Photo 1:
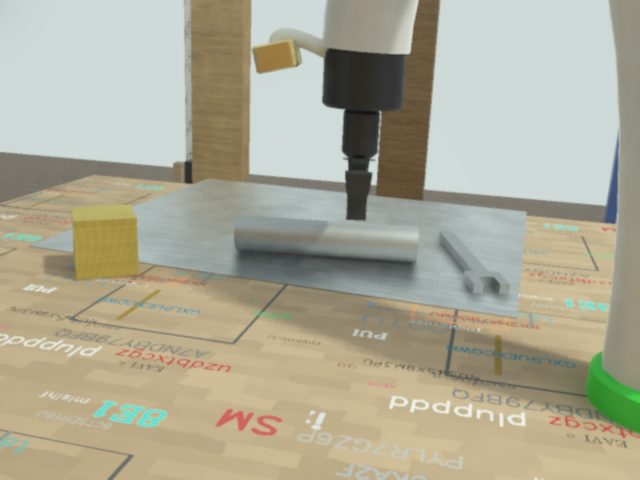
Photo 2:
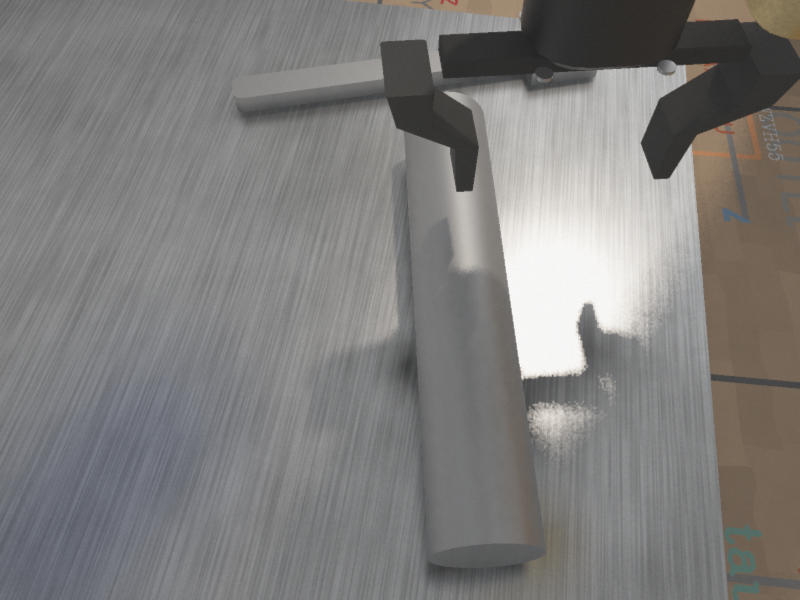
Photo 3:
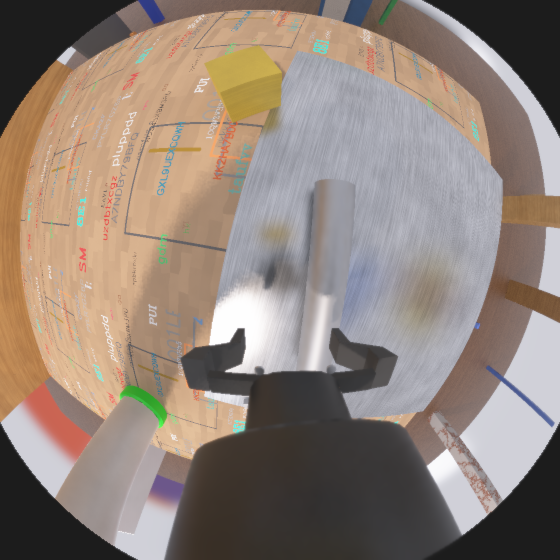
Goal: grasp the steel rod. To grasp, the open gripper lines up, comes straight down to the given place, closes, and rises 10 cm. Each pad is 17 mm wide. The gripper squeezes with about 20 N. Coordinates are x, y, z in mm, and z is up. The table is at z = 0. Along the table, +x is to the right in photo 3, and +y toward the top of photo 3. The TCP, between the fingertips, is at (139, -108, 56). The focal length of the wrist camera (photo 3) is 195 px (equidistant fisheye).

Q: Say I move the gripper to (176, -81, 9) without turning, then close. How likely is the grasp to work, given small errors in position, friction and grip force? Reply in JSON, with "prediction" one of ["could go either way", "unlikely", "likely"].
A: {"prediction": "likely"}

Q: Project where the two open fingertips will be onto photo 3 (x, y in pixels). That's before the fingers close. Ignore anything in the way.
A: (292, 285) and (356, 285)

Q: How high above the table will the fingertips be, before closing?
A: 9 mm

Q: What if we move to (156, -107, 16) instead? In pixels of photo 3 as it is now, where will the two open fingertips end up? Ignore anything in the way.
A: (270, 314) and (336, 314)

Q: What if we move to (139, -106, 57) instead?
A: (245, 336) and (330, 336)
